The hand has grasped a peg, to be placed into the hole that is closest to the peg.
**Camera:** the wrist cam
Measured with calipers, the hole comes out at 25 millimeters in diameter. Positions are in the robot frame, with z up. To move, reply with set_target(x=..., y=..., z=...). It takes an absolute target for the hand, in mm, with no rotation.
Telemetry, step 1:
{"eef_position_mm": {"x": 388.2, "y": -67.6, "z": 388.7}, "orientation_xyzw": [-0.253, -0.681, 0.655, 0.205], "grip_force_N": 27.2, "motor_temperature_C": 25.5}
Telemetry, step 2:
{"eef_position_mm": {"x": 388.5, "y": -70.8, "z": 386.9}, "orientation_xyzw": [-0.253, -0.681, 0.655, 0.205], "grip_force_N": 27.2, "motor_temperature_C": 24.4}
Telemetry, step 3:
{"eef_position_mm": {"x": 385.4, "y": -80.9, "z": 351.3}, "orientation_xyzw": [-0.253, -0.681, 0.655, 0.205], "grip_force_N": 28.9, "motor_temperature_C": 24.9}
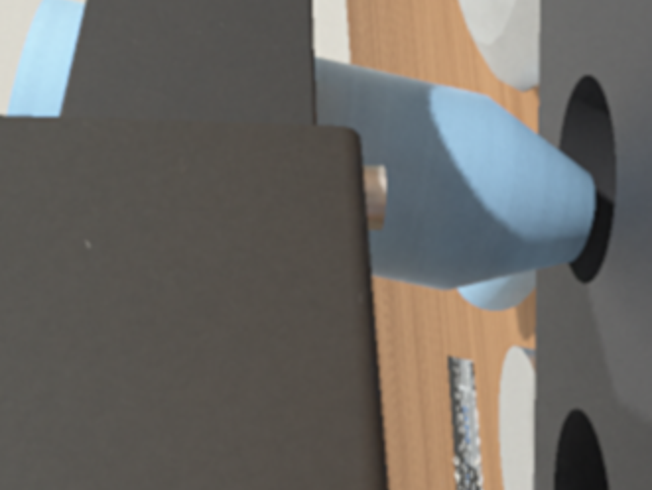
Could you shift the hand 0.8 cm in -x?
set_target(x=377.4, y=-80.9, z=351.3)
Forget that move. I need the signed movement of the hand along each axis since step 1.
{"x": -2.8, "y": -13.3, "z": -37.4}
